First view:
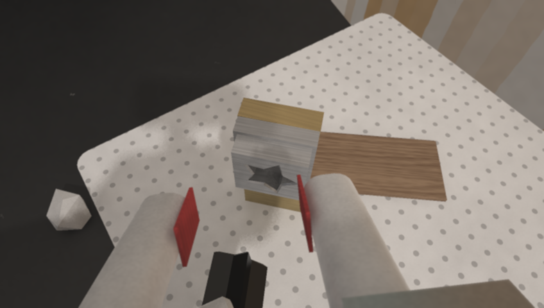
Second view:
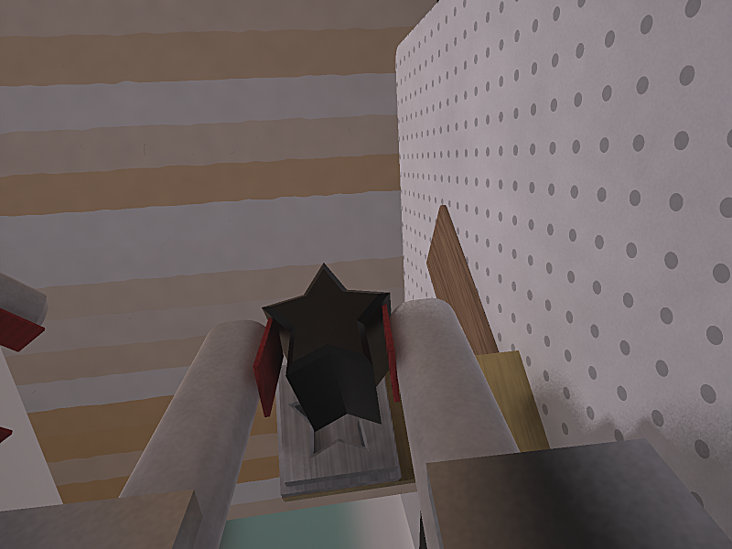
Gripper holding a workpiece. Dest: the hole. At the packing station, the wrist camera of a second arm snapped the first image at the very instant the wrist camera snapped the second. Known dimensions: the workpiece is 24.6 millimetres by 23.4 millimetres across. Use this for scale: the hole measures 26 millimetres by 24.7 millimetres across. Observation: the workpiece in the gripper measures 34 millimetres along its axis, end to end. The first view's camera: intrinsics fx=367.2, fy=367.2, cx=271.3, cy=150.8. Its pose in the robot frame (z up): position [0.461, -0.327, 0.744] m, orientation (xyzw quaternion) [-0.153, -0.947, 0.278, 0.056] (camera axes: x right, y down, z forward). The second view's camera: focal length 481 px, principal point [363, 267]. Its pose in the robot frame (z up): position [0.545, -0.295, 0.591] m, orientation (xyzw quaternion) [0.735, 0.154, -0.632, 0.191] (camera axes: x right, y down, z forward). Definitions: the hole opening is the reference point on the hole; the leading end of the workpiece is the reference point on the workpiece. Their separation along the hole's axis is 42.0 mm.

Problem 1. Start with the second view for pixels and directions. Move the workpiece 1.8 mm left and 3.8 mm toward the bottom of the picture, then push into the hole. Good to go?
No. That move goes the wrong way. Swing the workpiece's rear end 8 degrees right and 5 degrees toward the bottom of the picture, pivoting on its leading end. Turn it 3 degrees counterclockwise, as seen from its rear end. Shift the workpiece 1.8 mm left and 3.8 mm toward the top of the picture. Then guide it straight in.
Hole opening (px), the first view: [268, 178]
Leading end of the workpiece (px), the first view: [238, 260]
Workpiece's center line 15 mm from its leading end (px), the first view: [232, 295]
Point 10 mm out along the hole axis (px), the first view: [264, 196]
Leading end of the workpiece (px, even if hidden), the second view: [345, 386]
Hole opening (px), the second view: [335, 413]
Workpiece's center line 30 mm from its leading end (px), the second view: [329, 326]
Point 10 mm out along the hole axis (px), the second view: [336, 405]
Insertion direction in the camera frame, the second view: [-0.07, 0.51, 0.86]
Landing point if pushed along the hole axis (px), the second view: [341, 426]
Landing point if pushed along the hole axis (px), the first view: [260, 177]
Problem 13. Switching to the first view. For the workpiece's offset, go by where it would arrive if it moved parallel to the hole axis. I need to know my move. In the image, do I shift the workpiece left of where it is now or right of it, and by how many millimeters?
Right of it, 3.9 mm
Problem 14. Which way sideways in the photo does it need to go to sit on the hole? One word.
right
